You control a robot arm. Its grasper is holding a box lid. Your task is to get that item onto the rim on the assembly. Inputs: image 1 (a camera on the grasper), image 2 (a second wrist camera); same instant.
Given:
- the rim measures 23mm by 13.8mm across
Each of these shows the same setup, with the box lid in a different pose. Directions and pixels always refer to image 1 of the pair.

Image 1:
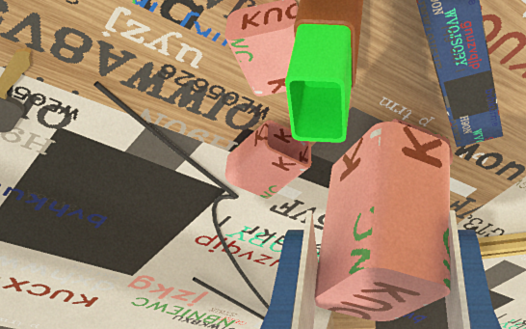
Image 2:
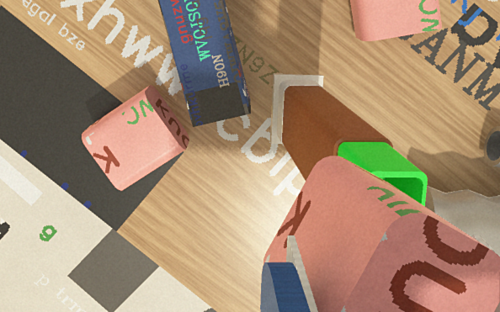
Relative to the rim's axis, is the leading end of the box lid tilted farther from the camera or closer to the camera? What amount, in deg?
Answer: closer, 7.0°
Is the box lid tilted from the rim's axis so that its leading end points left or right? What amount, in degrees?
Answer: right, 1.5°
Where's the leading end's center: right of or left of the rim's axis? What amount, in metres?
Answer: right, 0.0181 m
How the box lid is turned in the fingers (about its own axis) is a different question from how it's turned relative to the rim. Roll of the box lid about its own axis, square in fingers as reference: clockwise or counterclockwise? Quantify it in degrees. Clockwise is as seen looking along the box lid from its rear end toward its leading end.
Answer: clockwise, 29.4°
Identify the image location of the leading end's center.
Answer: (388, 158)
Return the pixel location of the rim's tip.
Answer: (316, 111)
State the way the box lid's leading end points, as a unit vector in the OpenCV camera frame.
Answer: [0.07, -0.77, 0.64]

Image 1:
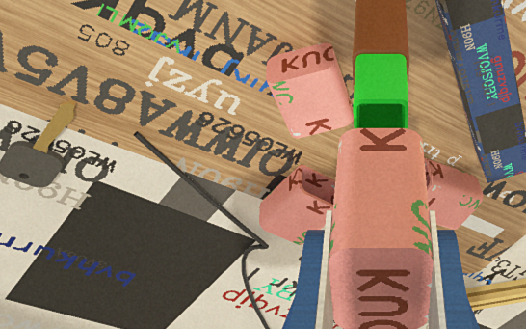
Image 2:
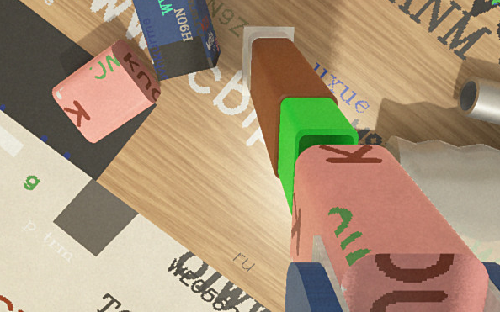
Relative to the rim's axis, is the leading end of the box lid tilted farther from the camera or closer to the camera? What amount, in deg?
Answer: 0.0°
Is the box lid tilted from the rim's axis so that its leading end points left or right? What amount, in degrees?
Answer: 0.0°
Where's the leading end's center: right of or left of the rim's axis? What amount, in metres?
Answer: 0.0000 m
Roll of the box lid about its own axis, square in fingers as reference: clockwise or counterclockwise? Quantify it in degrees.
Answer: 0.0°
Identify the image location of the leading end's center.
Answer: (380, 171)
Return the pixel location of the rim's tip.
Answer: (380, 133)
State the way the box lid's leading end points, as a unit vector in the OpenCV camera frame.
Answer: [0.00, -0.60, 0.80]

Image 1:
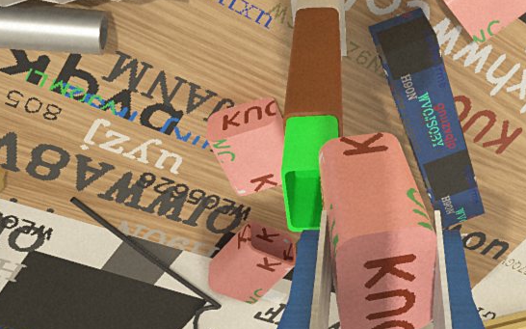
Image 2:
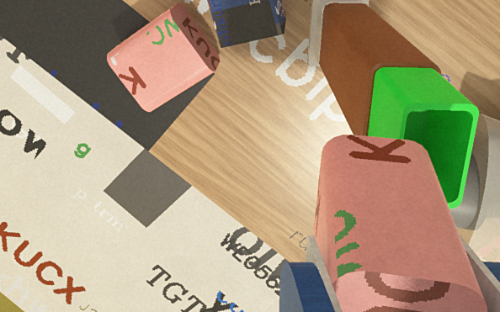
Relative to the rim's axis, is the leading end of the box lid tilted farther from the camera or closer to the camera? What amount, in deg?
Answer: farther, 6.1°
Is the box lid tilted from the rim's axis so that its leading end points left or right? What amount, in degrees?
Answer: left, 7.0°
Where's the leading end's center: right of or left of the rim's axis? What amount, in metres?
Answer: right, 0.0120 m
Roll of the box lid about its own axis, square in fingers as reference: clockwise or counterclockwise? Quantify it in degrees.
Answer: counterclockwise, 0.9°
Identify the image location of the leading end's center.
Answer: (360, 183)
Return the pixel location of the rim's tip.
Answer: (312, 199)
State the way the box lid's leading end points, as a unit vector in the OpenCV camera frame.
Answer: [-0.20, -0.46, 0.87]

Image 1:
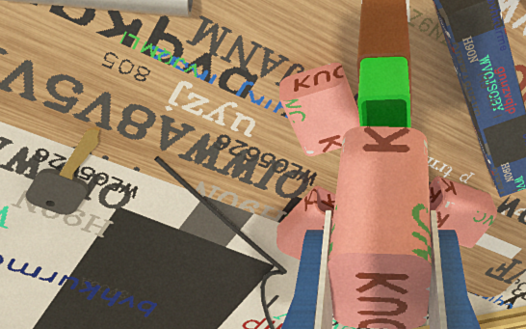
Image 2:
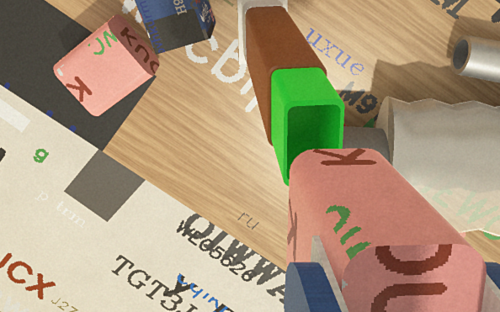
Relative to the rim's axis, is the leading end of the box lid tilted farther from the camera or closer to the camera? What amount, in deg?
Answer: closer, 7.9°
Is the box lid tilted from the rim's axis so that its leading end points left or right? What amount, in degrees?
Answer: right, 1.9°
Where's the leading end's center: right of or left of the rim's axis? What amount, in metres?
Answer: left, 0.0003 m
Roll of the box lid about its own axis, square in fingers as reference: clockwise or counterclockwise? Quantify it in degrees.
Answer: counterclockwise, 0.1°
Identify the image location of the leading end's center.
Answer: (384, 168)
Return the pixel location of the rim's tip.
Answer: (385, 130)
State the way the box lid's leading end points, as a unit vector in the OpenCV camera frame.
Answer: [0.04, -0.65, 0.76]
